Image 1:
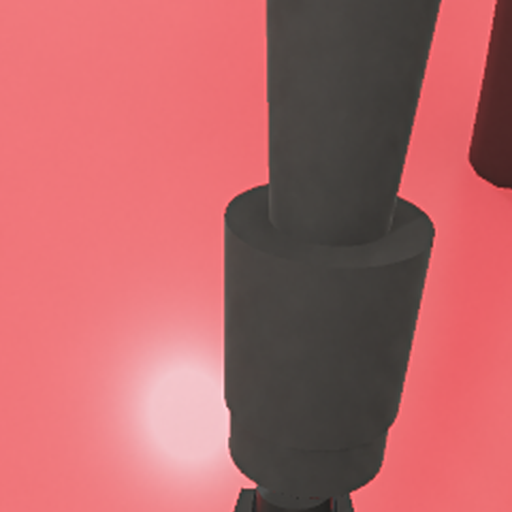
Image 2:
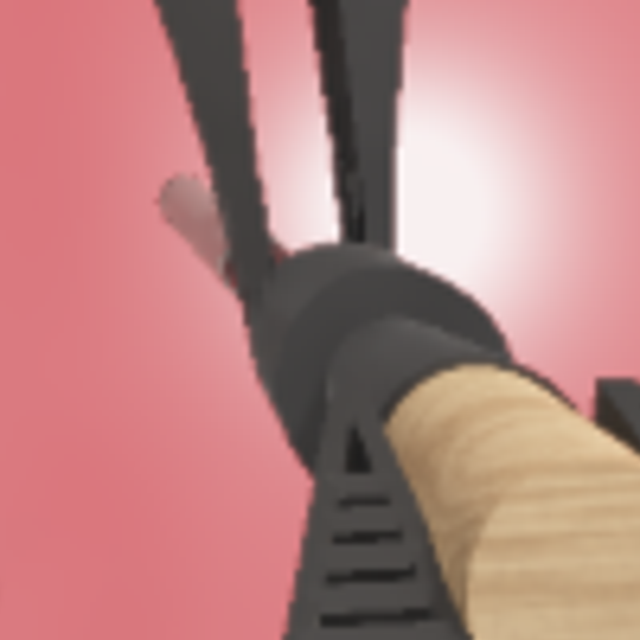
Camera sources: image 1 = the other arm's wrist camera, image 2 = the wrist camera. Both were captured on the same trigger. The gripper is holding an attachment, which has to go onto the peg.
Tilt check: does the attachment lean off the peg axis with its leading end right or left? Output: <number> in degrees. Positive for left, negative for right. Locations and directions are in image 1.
+3

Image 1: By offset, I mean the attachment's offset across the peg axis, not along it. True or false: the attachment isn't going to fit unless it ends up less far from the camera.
False

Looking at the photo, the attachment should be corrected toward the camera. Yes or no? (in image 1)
No

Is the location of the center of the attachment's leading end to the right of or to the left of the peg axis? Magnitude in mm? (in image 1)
1.4 mm right

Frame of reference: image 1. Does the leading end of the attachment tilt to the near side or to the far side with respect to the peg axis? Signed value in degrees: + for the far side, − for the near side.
+1
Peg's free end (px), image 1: [295, 484]
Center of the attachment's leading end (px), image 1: [306, 449]
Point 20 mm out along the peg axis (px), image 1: [299, 369]
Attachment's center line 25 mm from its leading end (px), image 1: [322, 288]
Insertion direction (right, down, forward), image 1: [-0.02, 0.81, 0.59]
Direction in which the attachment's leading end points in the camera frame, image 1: [-0.07, 0.79, 0.61]
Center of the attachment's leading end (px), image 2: [339, 330]
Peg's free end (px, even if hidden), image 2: [338, 343]
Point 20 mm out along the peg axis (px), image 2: [376, 378]
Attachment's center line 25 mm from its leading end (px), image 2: [379, 372]
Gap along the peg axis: 9.1 mm
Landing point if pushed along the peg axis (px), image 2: [323, 317]
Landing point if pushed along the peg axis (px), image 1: [303, 499]

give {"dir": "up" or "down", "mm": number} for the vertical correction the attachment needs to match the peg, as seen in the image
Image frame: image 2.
{"dir": "down", "mm": 3.3}

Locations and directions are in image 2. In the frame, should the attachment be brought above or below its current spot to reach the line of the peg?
Below

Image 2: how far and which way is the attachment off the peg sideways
1.8 mm left
